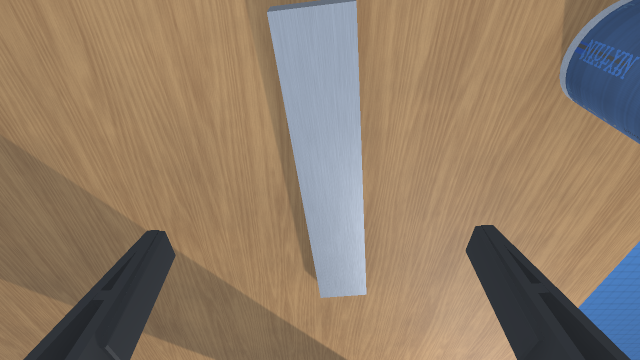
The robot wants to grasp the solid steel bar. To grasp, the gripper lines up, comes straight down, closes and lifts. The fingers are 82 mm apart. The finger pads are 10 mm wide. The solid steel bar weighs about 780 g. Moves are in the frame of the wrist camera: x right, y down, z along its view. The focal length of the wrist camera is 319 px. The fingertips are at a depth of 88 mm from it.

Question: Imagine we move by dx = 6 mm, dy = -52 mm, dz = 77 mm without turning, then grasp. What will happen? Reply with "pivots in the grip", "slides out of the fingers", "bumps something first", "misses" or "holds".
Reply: pivots in the grip

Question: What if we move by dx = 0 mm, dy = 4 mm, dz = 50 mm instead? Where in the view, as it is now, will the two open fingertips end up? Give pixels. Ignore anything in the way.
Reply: [225, 229] and [414, 226]

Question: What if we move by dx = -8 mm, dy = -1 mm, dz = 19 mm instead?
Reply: [172, 229] and [417, 225]

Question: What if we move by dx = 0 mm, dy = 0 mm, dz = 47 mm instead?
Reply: [223, 220] and [417, 217]

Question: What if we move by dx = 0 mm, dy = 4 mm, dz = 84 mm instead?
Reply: [243, 219] and [396, 217]

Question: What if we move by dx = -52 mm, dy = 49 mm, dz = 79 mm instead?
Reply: [142, 307] and [299, 304]

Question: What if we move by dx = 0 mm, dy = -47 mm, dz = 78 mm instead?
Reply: [241, 122] and [399, 119]
